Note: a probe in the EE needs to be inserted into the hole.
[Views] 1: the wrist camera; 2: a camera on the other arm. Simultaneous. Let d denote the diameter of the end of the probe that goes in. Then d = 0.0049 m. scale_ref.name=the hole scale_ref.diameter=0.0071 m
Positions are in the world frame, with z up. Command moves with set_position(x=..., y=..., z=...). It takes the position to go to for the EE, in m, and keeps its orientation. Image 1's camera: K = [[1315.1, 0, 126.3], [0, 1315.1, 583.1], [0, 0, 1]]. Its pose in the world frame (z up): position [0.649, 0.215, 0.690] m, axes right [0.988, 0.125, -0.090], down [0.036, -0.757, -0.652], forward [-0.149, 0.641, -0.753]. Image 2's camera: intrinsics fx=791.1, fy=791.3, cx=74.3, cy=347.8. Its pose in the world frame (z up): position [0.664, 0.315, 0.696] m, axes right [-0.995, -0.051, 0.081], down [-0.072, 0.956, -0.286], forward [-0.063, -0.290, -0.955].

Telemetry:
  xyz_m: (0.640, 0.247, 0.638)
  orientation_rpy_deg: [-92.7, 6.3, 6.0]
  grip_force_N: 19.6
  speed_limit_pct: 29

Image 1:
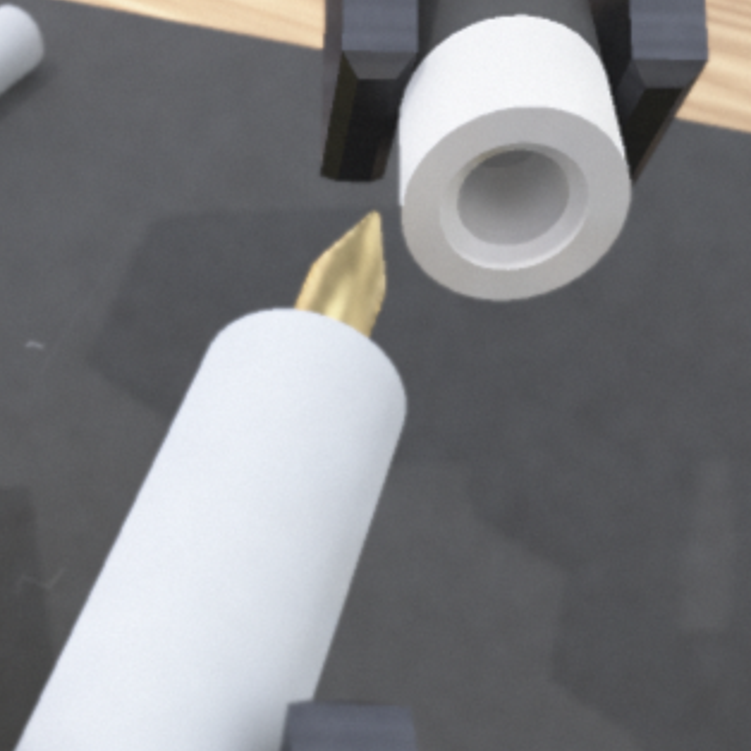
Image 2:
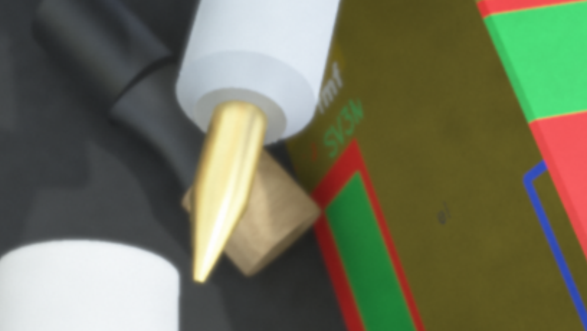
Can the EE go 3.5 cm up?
set_position(x=0.640, y=0.247, z=0.673)
